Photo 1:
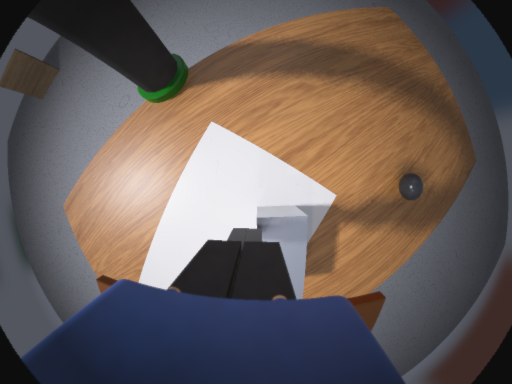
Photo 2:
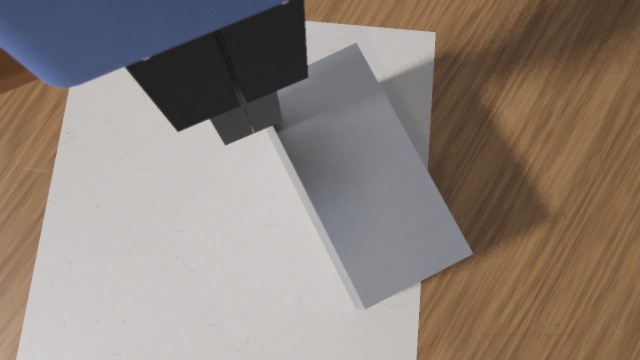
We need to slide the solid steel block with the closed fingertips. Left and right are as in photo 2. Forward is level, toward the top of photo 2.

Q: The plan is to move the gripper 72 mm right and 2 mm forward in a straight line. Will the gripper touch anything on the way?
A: No
